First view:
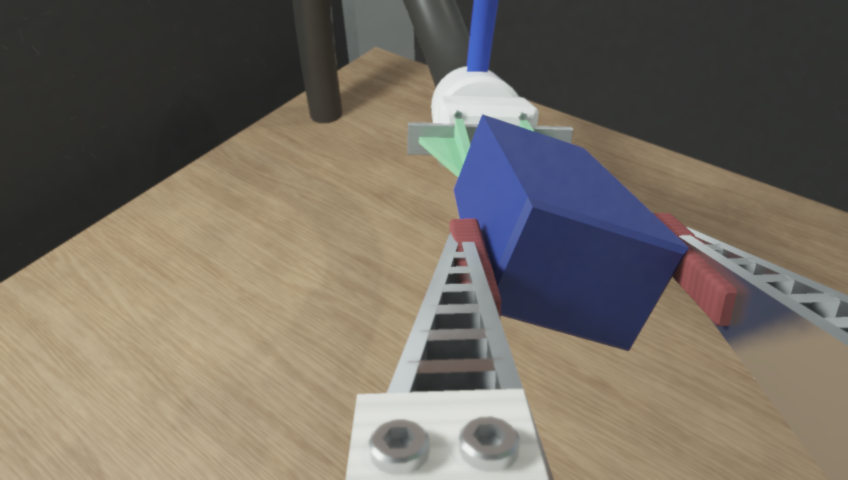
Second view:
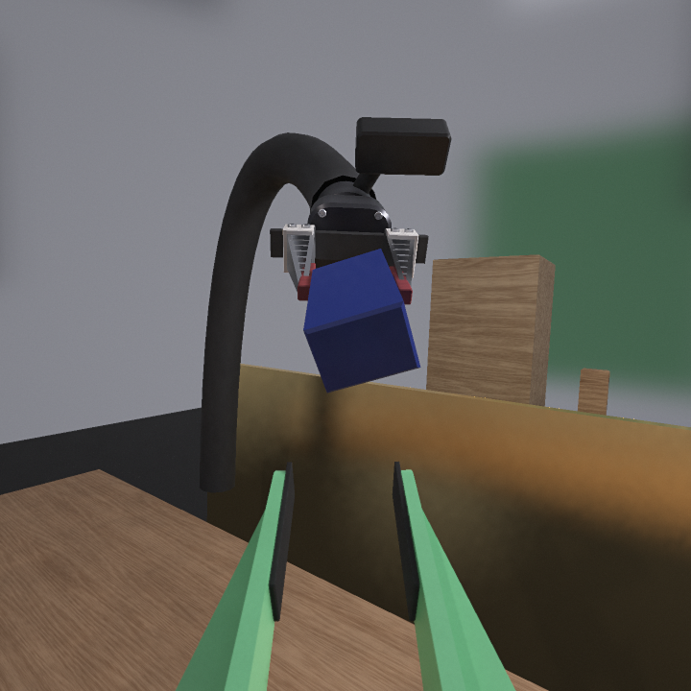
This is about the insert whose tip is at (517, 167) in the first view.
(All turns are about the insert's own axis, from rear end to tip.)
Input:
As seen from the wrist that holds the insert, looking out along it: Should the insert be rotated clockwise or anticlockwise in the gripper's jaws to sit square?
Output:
anticlockwise

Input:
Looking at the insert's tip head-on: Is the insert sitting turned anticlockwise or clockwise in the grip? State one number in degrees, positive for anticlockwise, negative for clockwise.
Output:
20

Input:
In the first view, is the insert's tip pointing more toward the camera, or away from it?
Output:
away
